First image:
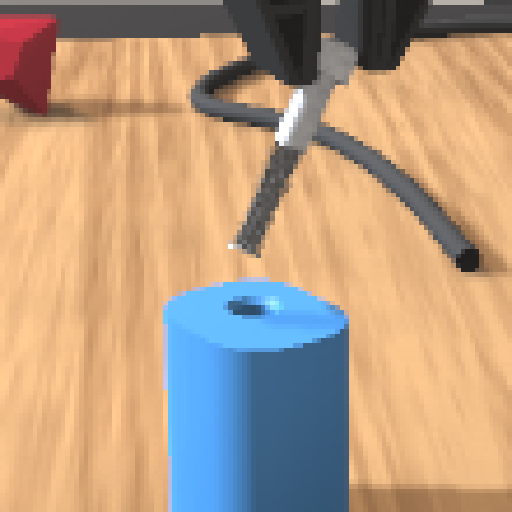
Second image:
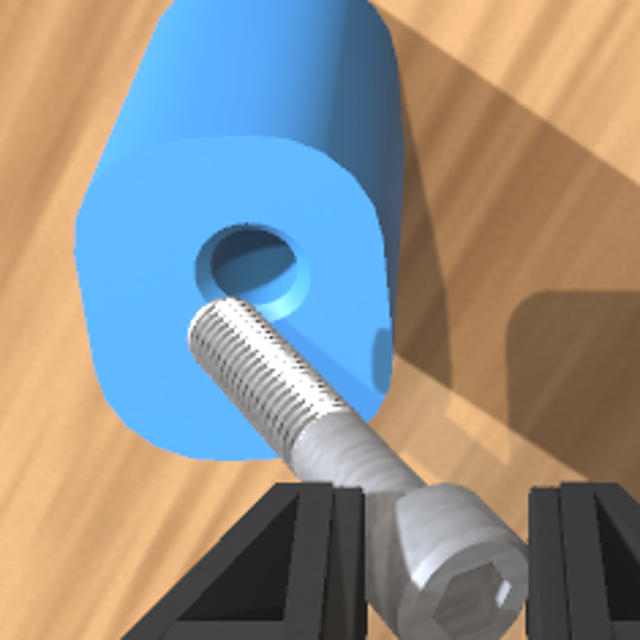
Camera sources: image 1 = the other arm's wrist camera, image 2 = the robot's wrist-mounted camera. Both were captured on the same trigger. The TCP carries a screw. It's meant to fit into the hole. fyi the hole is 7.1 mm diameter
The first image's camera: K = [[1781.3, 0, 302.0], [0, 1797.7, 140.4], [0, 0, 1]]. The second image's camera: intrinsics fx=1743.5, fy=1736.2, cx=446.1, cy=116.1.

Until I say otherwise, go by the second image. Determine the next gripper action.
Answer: Tilt the screw's back end 29° to the left and 10° away from the viewer, pivoting on its tip. Shift the screw 1.4 mm to the right. Then guide it straight in.
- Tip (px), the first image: (244, 251)
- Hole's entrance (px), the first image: (253, 306)
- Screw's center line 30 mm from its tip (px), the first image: (317, 82)
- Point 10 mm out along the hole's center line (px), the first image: (252, 248)
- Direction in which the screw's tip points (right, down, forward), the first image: [-0.40, 0.92, -0.05]
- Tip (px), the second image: (221, 330)
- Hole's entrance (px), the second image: (252, 274)
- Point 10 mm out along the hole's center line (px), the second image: (238, 339)
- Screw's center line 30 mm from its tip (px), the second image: (412, 537)
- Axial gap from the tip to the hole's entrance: 9.5 mm
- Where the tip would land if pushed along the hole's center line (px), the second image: (235, 268)
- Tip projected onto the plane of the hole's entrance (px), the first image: (245, 306)
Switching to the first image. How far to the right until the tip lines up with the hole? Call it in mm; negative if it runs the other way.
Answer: 1.4
